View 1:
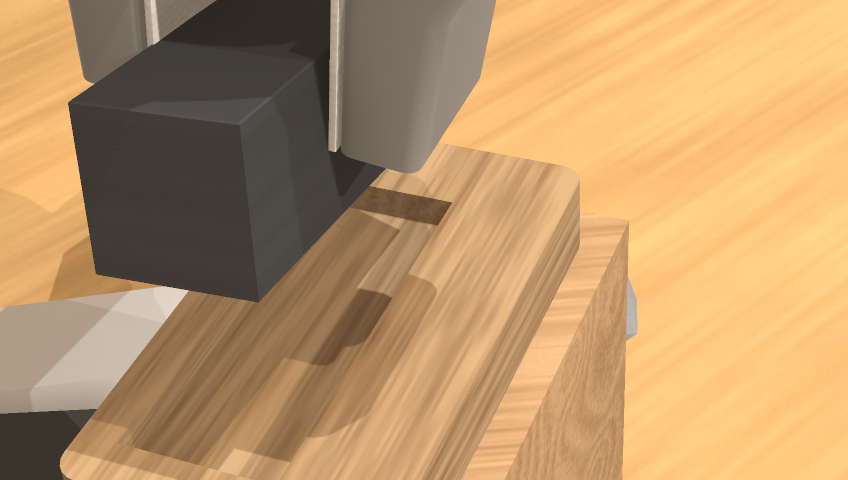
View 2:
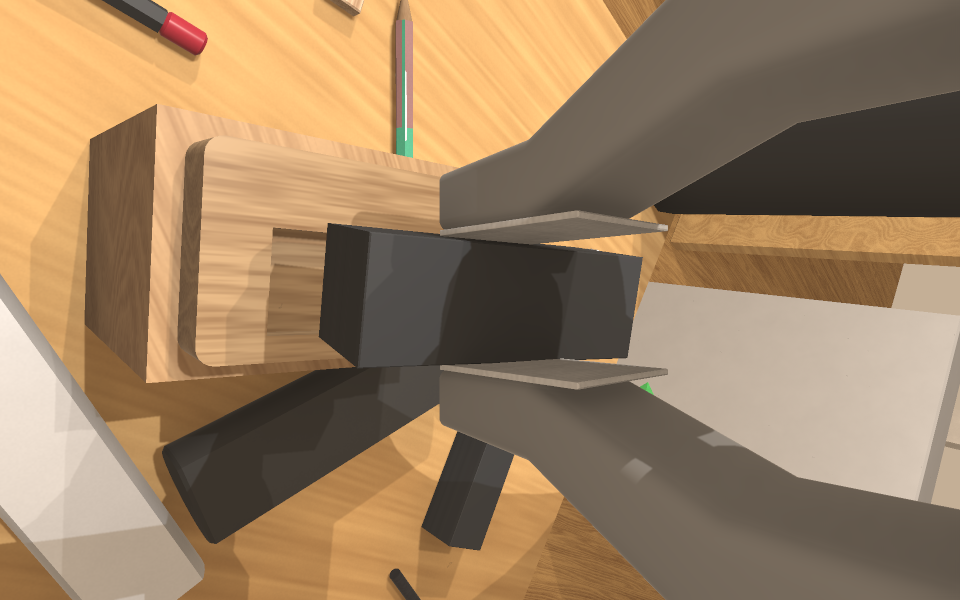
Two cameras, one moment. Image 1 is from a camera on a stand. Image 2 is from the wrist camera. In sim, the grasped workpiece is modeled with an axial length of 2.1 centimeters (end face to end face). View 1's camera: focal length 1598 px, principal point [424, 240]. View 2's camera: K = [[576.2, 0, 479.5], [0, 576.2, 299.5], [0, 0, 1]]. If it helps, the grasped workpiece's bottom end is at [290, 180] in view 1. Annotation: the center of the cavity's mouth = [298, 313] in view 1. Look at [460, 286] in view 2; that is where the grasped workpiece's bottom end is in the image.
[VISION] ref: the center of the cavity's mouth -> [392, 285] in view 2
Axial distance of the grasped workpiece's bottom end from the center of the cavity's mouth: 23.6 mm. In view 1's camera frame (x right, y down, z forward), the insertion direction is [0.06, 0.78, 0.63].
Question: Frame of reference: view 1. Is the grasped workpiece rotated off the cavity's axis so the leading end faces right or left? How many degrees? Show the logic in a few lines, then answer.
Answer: Leading end at [290, 180]
20 mm back along its center line: [276, 29]
If it were straight, that would be at [271, 43]
The difference has a component of 6.8 px right
At about 8.49 px/mm, that's 6.8 / 8.49 = 0.8 mm
Its back end leans asin(0.8 / 20) = 2° that way, so its leading end points left
Final answer: Left, 2°
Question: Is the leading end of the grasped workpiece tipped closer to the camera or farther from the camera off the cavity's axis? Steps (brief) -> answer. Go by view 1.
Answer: If it were straight, the grasped workpiece would be seen about 54° from end-on
It's seen about 64° from end-on
Its back end leans 64 - 54 = 10° farther from the camera, so its leading end points closer to the camera
Final answer: Closer
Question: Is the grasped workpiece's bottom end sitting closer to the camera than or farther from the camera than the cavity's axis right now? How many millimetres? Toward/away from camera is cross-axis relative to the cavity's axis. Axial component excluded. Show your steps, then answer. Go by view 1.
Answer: View 1: leading end at [290, 180], cavity at [298, 313]
View 2: leading end at [460, 286], cavity at [392, 285]
Let g be the gap along the axis, d the offset away from view 1's camera, and s the offset to the right in view 1
s ≈ 1.5 mm
In view 1 it looks 16.6 mm out along the axis: 0.76 g + 0.65 d = 16.6
In view 2 it looks 13.7 mm out along the axis: 0.55 g - 0.65 d - 0.51 s = 13.7
Solving: g = 23.7 mm, d = -2.2 mm
Final answer: Closer, 2.2 mm
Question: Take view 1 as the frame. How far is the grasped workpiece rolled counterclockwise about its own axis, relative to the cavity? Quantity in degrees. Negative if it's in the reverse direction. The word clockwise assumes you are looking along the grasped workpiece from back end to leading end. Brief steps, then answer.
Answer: Across its leading end, its midline runs from [217, 170] to [366, 190]
Matched to the cavity, that would run from [218, 169] to [366, 191]
So it's rolled about 1° counterclockwise
Final answer: 1
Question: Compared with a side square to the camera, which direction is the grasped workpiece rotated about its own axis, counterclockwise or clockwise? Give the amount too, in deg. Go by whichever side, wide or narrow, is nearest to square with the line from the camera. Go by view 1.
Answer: Clockwise, 29°
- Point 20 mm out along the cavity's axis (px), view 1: [281, 195]
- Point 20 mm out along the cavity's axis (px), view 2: [445, 295]
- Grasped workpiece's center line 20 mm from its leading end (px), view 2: [515, 304]
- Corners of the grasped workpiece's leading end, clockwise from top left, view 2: [327, 222], [573, 246], [561, 334], [318, 336]
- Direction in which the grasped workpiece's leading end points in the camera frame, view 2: [-0.52, -0.17, 0.84]
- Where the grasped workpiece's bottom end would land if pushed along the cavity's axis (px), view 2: [396, 276]
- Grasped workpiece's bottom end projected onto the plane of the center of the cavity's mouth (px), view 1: [310, 321]
